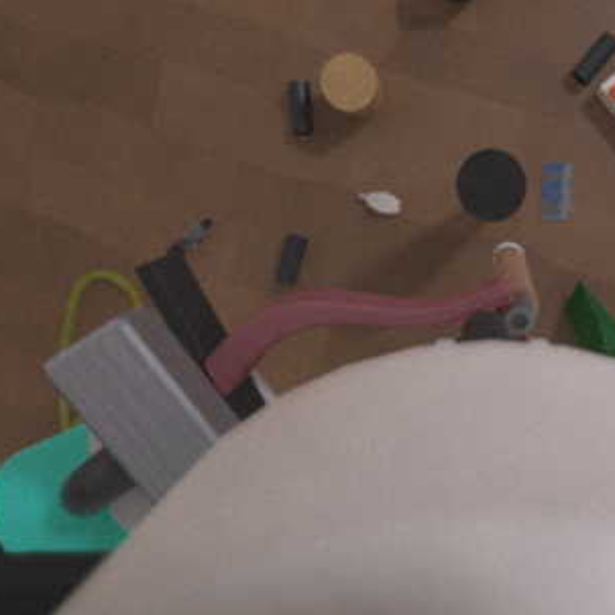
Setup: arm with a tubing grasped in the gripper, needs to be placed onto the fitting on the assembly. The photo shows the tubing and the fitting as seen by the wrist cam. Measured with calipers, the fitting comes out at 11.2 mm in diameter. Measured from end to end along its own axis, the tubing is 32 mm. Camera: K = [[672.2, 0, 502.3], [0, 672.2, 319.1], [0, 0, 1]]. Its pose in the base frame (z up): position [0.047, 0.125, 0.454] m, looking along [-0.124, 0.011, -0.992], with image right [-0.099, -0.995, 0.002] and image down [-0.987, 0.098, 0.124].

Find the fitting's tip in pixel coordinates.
(519, 321)
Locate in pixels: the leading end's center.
(485, 333)
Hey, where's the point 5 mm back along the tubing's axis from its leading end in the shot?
(486, 338)
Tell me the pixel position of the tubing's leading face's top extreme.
(485, 310)
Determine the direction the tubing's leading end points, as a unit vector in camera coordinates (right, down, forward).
[-0.10, -0.26, 0.96]
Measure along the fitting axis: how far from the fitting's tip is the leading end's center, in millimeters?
Can't tell exactly from nearly end-on: about 14 to 36 mm. A look from the side would settle it.
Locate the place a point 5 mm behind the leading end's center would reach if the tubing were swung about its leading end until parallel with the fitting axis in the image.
(485, 338)
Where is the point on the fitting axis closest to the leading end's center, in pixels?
(521, 336)
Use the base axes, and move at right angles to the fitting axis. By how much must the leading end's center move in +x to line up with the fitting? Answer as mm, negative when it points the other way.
-1.8
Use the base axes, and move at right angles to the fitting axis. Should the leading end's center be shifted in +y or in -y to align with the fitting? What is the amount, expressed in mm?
-y, 10.2 mm
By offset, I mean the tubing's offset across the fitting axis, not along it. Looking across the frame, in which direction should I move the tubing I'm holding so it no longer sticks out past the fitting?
To the right.
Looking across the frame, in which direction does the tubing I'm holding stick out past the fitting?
To the left.
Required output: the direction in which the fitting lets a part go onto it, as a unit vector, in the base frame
[0.13, 0.00, -0.99]
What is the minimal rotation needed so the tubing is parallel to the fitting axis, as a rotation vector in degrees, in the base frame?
[-5, 1, -1]
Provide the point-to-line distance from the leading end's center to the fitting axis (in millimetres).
10.4 mm
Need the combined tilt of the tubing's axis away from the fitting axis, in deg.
5.1°
